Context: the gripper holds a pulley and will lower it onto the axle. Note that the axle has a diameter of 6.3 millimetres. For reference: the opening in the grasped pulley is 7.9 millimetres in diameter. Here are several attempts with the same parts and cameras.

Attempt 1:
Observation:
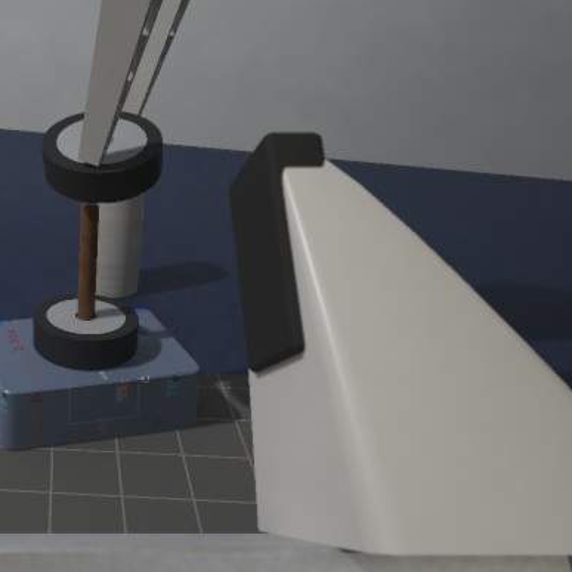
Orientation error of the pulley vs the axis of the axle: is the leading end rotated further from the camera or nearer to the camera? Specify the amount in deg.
further, 19°
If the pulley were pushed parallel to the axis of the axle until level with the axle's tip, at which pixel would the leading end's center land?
[100, 213]

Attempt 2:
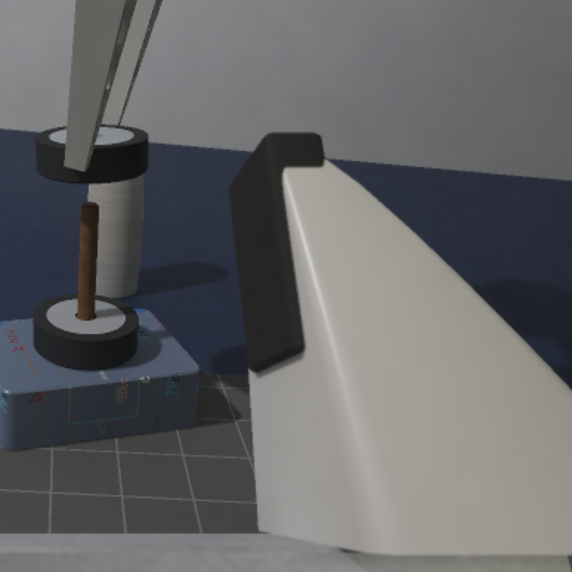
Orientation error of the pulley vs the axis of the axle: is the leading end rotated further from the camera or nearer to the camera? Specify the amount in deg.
0°
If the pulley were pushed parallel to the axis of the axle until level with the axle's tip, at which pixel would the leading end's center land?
[90, 203]

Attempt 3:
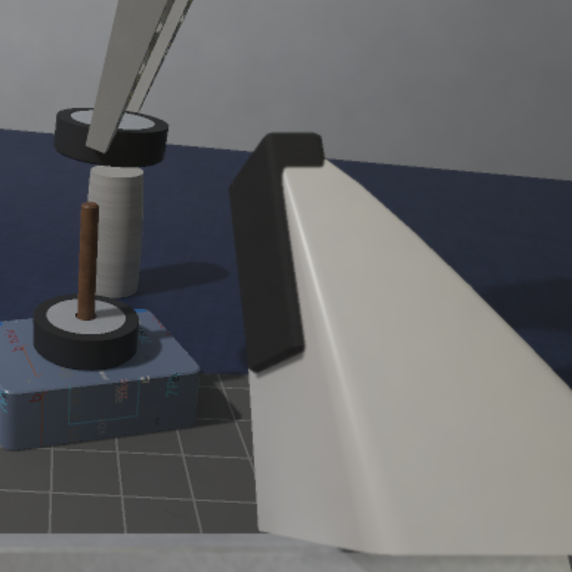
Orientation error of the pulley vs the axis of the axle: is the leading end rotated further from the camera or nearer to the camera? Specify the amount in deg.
further, 1°
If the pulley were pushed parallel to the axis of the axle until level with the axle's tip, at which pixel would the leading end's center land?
[106, 200]

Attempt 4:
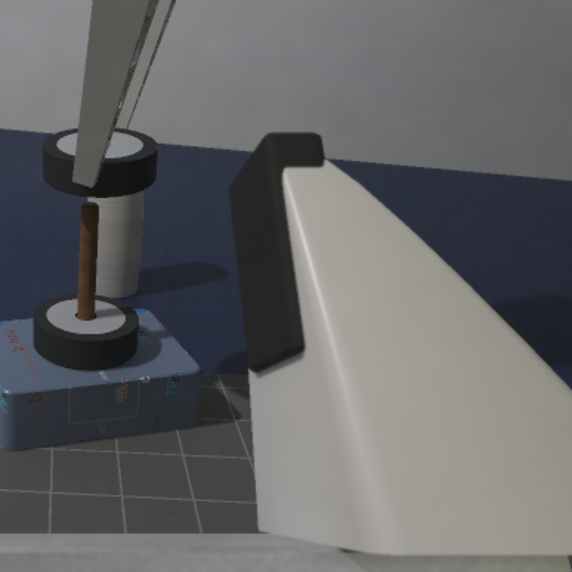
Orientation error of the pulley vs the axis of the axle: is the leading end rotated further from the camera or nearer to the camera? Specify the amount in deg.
further, 6°
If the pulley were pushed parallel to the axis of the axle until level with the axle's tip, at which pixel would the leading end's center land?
[97, 206]

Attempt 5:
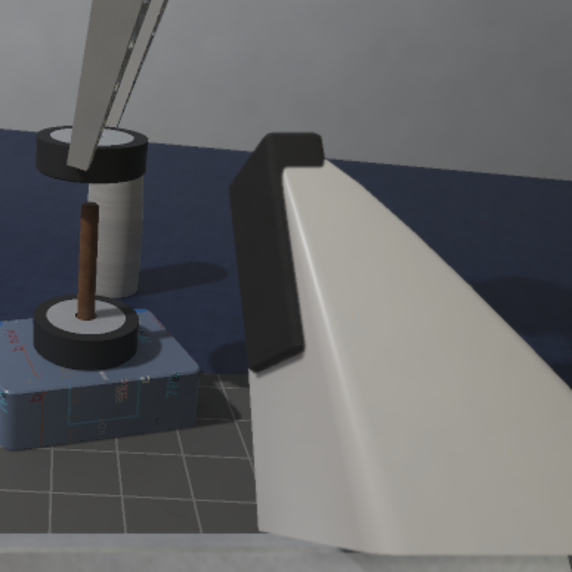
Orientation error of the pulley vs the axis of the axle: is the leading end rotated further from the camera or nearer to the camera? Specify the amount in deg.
0°
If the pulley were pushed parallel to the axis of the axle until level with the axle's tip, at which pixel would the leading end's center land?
[88, 201]

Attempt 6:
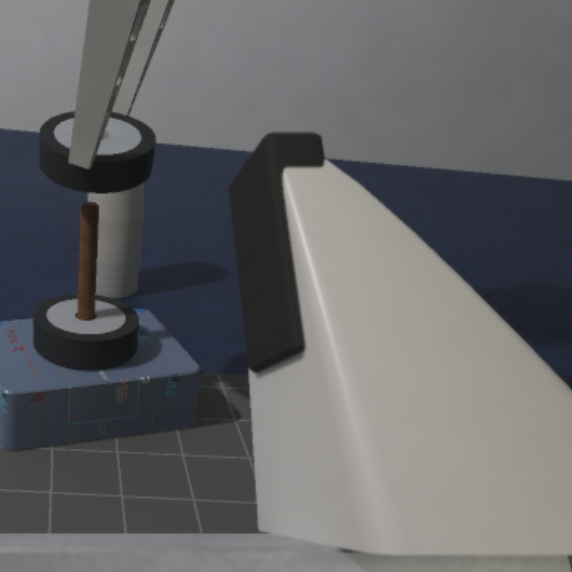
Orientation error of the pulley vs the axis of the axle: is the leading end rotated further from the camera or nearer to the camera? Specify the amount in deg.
further, 14°
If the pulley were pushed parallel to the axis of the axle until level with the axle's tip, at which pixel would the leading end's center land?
[93, 206]

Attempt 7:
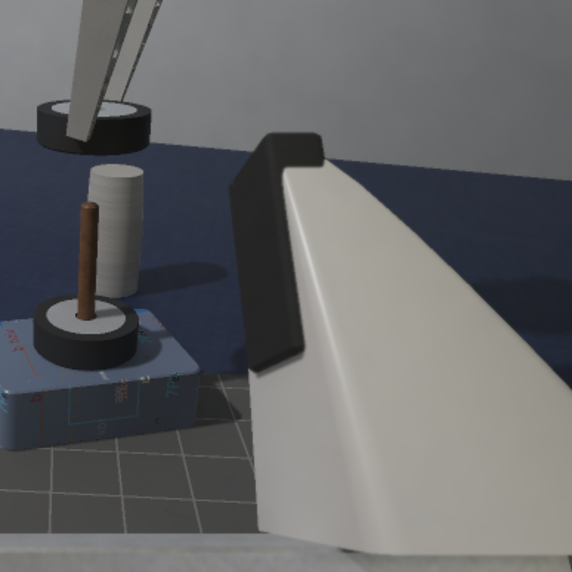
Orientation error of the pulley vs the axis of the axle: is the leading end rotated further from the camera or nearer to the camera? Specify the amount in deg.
0°
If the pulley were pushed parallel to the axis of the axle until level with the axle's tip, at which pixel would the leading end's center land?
[90, 203]

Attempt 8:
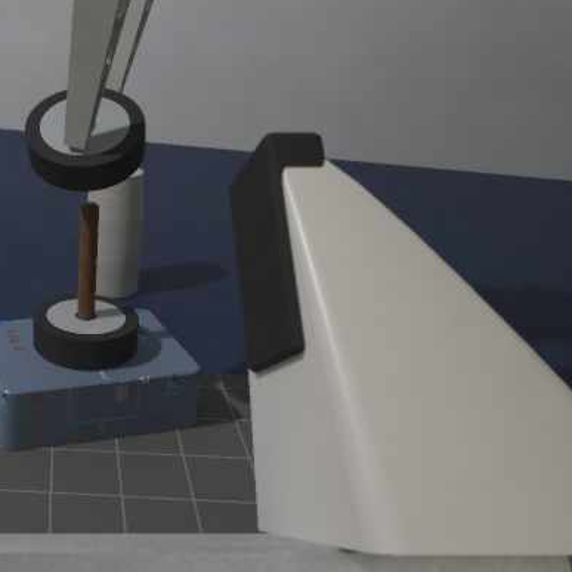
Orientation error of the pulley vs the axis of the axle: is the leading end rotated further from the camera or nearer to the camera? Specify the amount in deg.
further, 30°
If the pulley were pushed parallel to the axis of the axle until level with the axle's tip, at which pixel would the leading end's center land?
[84, 210]
